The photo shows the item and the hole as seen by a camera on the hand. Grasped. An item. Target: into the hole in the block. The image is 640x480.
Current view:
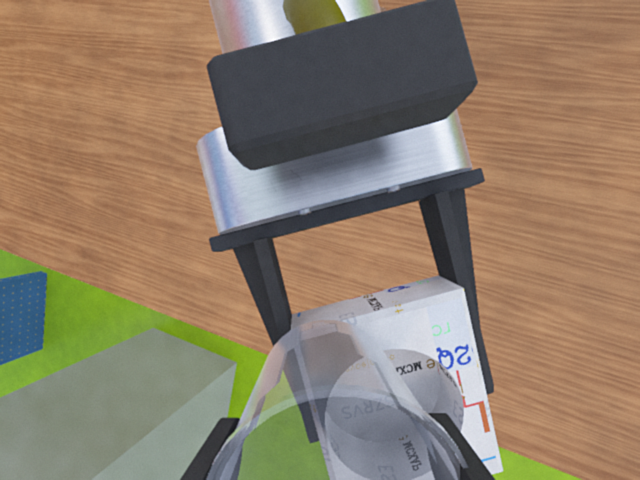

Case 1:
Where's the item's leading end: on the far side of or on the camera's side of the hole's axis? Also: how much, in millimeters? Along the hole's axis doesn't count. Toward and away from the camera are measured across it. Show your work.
Leading end at (326, 383), hole at (395, 416)
Gap along the axis ≈ 2.7 mm
Pushed straight in, it lands at (325, 379)
Its miss has a component of 56.7 px towards the camera
Scale that way ≈ 2.52 px/mm
Offset = 56.7 / 2.52 = 22.5 mm
Answer: Camera's side, 22.5 mm

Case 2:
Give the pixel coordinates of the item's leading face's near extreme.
(307, 322)

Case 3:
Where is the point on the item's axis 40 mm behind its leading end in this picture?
(333, 458)

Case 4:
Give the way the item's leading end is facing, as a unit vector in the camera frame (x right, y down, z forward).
[-0.03, -0.08, 1.00]

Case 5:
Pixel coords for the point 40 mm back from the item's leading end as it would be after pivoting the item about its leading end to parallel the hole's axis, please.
(337, 461)
